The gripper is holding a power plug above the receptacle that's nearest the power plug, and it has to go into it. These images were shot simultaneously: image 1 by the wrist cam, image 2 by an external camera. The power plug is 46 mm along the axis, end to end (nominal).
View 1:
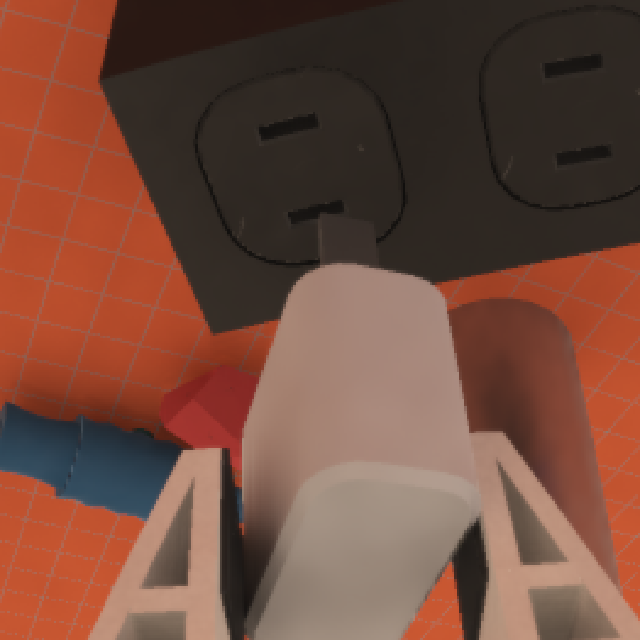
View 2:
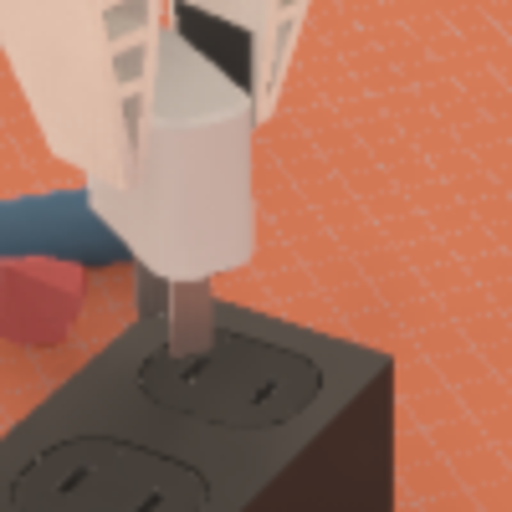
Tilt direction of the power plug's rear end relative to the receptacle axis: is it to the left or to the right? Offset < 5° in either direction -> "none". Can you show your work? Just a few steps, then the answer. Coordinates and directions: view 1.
Tip at (329, 261)
30 mm back along its center line: (344, 451)
If it were straight, that would be at (347, 450)
The difference has a component of 2.9 px to the left
At about 10.04 px/mm, that's 2.9 / 10.04 = 0.3 mm
Its rear end leans asin(0.3 / 30) = 1° that way, so its tip points to the right
=> none
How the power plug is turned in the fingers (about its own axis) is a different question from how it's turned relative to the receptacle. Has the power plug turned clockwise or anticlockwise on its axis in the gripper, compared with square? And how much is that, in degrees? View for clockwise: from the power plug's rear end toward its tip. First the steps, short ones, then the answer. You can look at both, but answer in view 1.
Across its tip, its midline runs from (304, 257) to (355, 266)
Square in the fingers, that would run from (303, 263) to (356, 260)
So it's rolled about 18° clockwise
=> Clockwise, 18°
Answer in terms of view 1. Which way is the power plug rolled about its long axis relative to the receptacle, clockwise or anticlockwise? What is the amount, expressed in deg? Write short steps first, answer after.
Across its tip, its midline runs from (304, 257) to (355, 266)
Matched to the receptacle, that would run from (304, 267) to (355, 256)
So it's rolled about 30° clockwise
=> Clockwise, 30°
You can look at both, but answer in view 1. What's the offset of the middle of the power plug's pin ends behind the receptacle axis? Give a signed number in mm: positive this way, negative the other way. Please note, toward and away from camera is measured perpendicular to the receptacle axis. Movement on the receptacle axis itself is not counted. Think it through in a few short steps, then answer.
View 1: tip at (329, 261), receptacle at (303, 172)
View 2: tip at (173, 333), receptacle at (229, 378)
Let g be the gap along the axis, d the offset away from view 1's camera, and s the offset to the right in view 1
s ≈ 2.3 mm
In view 1 it looks 10.9 mm out along the axis: 0.56 g + 0.83 d - 0.01 s = 10.9
In view 2 it looks 7.2 mm out along the axis: 0.82 g + 0.4 d - 0.42 s = 7.2
Solving: g = 5.3 mm, d = 9.6 mm
=> 9.6
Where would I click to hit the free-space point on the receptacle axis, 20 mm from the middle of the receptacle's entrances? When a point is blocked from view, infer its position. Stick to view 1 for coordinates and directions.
(310, 280)
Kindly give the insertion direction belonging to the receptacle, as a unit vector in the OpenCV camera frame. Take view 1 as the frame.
[-0.09, -0.79, 0.61]
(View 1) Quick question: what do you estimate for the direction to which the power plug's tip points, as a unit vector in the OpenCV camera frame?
[-0.08, -0.79, 0.61]
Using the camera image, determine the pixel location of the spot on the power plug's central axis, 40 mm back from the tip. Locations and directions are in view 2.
(165, 106)
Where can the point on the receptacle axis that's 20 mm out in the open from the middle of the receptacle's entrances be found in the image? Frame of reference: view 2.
(227, 269)
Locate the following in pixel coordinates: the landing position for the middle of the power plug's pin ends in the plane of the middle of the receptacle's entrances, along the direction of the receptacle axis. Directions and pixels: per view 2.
(174, 361)
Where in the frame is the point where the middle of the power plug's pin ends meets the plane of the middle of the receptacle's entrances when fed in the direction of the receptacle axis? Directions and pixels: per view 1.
(327, 235)
